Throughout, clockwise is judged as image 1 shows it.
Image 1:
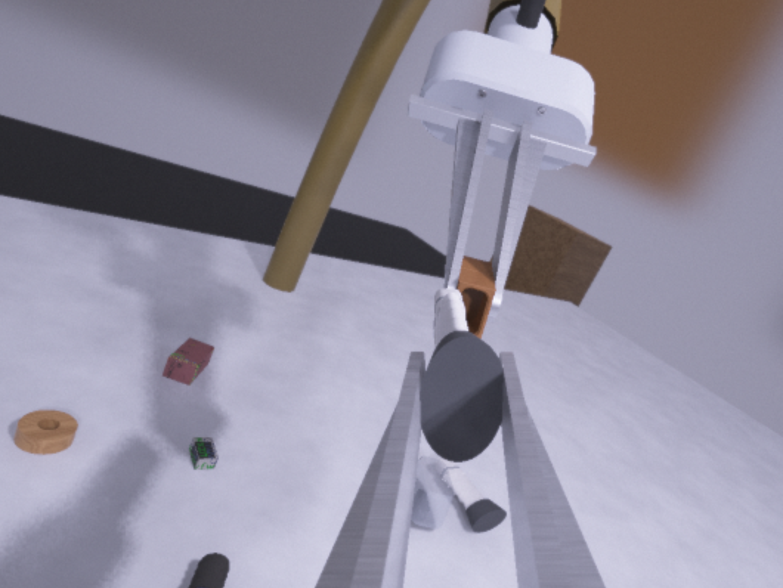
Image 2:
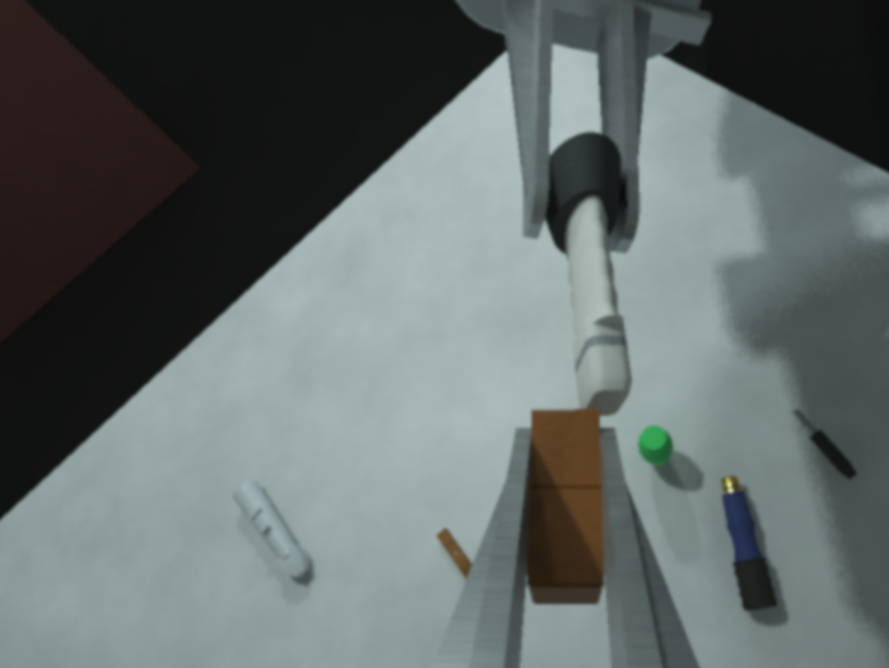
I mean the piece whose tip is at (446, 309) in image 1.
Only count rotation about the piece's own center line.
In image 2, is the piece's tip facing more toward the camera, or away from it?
Toward

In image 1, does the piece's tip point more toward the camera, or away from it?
Away

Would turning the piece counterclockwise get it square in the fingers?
Yes
